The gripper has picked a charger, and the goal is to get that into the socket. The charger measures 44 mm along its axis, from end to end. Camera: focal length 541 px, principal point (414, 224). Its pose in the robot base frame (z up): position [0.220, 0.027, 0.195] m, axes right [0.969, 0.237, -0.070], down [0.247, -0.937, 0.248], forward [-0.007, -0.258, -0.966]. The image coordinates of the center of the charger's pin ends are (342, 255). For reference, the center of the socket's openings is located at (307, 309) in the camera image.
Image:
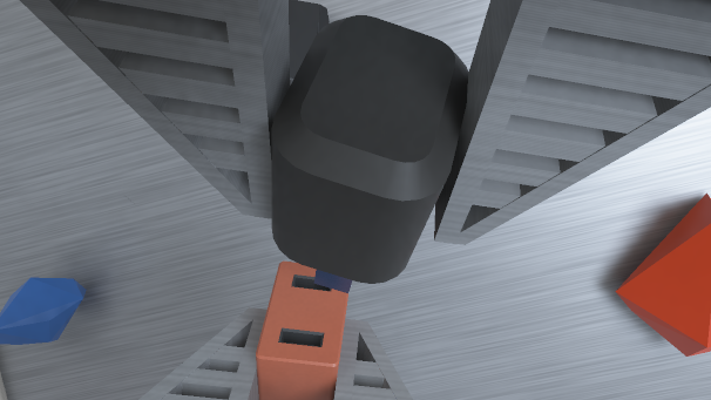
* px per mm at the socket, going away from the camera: 4.4
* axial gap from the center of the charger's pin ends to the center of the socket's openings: 0.0116 m
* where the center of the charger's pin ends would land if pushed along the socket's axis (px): (338, 293)
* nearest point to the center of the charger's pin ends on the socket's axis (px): (309, 271)

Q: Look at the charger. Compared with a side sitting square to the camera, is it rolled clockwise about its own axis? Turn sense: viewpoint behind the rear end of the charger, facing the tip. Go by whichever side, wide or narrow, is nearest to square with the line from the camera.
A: yes

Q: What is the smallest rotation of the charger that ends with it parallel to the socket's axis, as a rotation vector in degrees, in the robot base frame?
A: [-12, -3, 5]

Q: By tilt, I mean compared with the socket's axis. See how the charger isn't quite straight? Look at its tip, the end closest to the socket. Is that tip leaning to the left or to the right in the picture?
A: Left

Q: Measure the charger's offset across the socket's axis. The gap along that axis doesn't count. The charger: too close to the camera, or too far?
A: Too far

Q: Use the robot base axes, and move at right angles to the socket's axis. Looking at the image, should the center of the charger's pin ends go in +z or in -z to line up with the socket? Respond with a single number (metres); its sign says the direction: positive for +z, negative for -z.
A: 0.0046

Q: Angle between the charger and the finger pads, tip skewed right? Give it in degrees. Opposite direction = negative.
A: -3

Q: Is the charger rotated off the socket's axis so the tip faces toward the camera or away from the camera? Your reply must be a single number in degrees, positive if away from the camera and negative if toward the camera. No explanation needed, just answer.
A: 13

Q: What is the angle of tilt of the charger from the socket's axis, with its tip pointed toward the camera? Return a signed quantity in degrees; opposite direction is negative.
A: -13

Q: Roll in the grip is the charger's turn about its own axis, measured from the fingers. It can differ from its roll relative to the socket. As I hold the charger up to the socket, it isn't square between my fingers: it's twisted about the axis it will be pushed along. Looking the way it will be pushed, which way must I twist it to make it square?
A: Counterclockwise

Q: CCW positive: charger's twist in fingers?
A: -9°

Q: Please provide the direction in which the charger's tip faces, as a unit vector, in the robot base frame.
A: [-0.09, -0.74, -0.66]

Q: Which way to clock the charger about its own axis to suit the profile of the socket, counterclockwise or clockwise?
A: counterclockwise

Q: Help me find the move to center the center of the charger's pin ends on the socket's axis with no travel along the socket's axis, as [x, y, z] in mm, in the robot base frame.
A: [-4.6, -2.7, 4.6]
